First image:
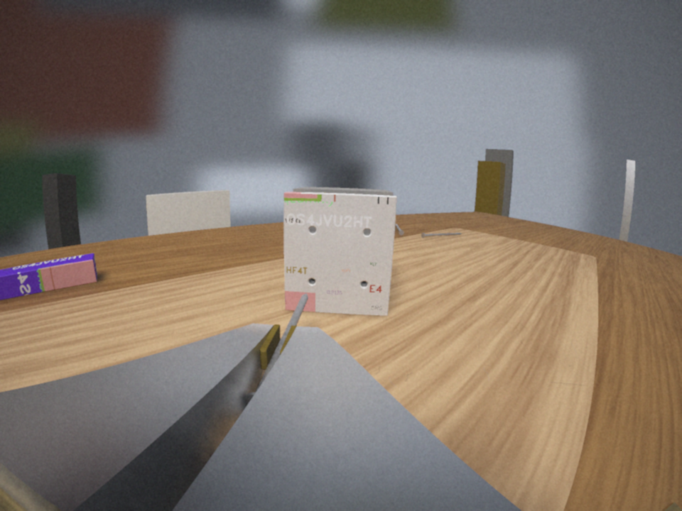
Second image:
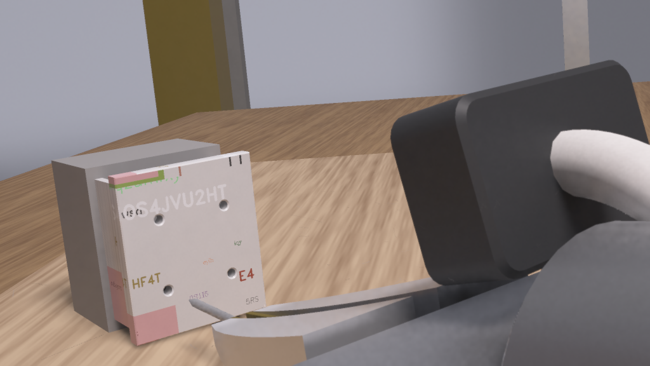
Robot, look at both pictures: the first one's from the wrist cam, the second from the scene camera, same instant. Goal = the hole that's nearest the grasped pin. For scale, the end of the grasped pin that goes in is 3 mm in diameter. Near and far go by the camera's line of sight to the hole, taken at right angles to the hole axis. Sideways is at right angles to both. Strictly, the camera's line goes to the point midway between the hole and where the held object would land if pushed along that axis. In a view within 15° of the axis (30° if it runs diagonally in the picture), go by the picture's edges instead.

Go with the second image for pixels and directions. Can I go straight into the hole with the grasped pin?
Yes. It's lined up and straight, so push it straight in.
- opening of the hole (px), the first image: (311, 281)
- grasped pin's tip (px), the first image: (306, 293)
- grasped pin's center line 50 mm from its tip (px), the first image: (279, 354)
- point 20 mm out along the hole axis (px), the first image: (305, 296)
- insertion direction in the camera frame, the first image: [0.06, -0.25, 0.97]
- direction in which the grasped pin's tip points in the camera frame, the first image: [0.06, -0.25, 0.97]
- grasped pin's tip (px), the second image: (189, 300)
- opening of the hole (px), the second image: (168, 290)
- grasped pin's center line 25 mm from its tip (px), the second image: (223, 316)
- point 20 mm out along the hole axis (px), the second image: (193, 302)
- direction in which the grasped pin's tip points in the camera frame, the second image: [-0.57, -0.10, 0.82]
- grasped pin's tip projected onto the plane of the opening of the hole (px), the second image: (168, 290)
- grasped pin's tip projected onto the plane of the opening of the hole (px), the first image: (312, 281)
